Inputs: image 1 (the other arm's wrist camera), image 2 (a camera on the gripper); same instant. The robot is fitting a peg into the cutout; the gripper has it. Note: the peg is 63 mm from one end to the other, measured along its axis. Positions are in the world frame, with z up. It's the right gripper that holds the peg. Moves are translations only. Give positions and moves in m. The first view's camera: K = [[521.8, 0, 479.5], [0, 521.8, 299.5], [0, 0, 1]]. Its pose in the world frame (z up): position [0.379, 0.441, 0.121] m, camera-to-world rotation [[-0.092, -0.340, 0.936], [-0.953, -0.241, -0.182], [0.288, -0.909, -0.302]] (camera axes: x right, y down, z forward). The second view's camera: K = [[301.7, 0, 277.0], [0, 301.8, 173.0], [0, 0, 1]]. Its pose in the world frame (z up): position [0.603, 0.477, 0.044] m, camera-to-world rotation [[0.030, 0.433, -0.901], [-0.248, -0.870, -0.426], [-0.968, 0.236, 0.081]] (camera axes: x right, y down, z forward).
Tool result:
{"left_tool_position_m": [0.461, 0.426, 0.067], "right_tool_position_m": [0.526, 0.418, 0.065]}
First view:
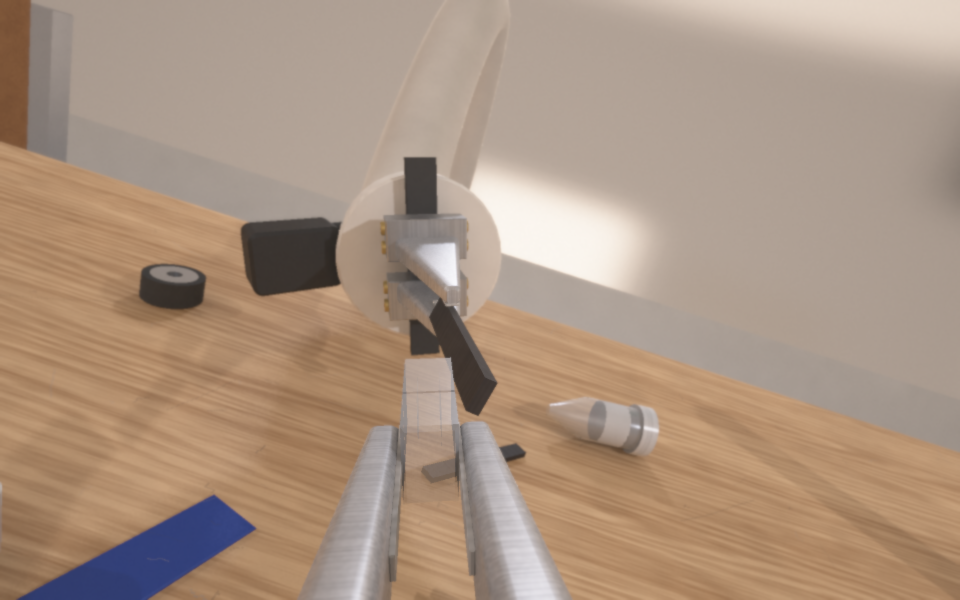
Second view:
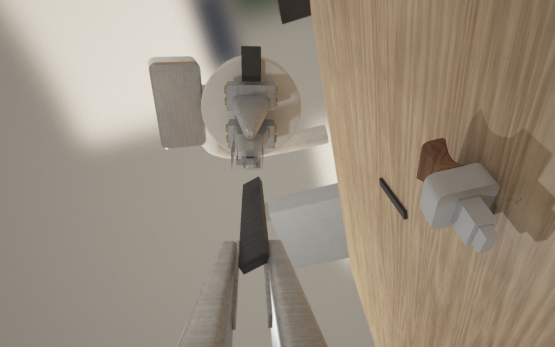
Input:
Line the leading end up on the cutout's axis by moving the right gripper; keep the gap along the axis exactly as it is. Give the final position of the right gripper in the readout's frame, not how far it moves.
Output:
[0.526, 0.429, 0.064]
